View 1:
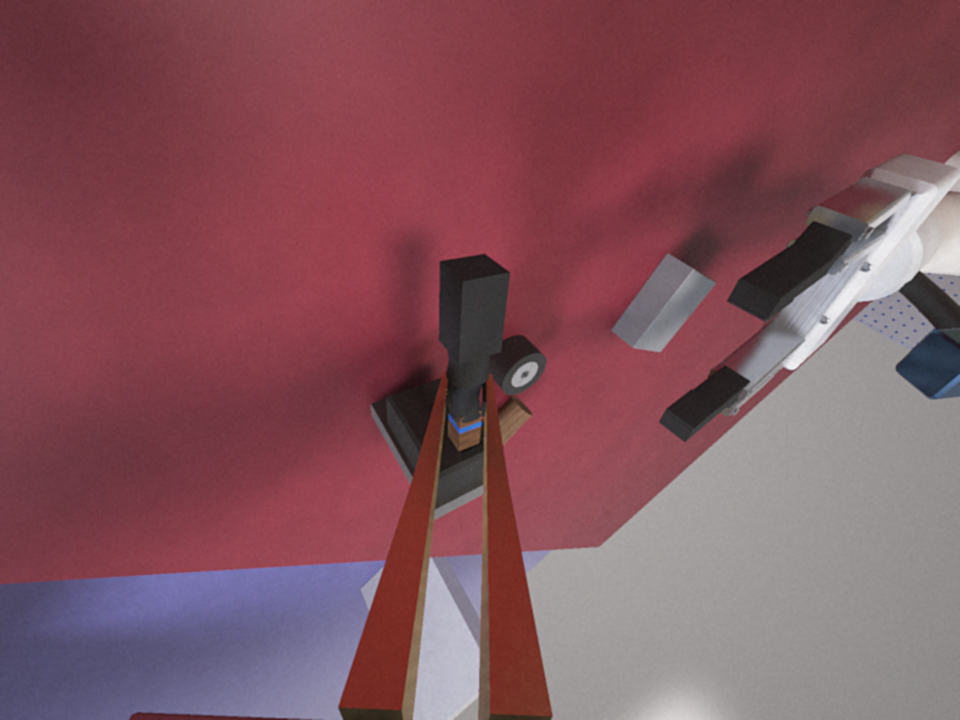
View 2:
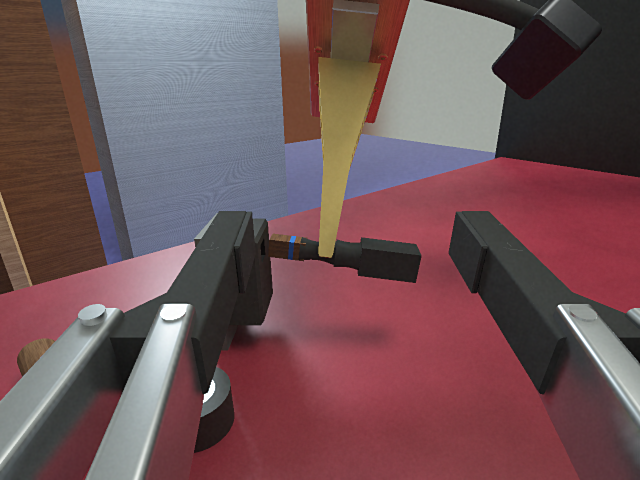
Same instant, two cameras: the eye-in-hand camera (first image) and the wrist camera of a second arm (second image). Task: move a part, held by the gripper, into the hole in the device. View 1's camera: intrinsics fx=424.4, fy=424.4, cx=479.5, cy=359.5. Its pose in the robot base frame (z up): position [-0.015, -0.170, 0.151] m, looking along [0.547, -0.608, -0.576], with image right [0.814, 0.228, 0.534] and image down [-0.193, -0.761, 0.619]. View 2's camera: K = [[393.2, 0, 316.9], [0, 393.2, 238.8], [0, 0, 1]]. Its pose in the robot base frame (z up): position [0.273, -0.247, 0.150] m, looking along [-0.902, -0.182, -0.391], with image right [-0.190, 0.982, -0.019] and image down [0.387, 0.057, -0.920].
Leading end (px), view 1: [463, 439]
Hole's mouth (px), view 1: [466, 439]
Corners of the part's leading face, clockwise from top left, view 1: [448, 436], [467, 429], [478, 443], [458, 451]
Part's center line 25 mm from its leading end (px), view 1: [466, 398]
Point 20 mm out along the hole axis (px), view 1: [470, 411]
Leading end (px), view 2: [270, 244]
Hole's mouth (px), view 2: [263, 250]
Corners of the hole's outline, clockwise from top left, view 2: [264, 237], [265, 254], [261, 263], [260, 245]
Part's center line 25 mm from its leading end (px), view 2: [313, 250]
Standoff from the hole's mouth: 3.8 mm
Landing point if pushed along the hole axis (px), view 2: [263, 244]
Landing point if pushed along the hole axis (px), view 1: [462, 444]

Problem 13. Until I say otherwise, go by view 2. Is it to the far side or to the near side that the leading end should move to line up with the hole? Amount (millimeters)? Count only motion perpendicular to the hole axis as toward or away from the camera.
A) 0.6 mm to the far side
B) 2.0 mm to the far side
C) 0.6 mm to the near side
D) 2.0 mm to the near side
D

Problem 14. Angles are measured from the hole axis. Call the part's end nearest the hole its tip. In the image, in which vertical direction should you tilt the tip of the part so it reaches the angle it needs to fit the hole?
Down

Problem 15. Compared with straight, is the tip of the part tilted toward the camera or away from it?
The tip is tilted 2° toward the camera.

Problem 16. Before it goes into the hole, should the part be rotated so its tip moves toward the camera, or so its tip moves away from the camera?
It should be rotated so its tip moves away from the camera.

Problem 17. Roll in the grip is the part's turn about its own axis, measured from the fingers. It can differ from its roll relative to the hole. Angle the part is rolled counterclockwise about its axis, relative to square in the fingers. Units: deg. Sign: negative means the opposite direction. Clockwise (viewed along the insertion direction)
31
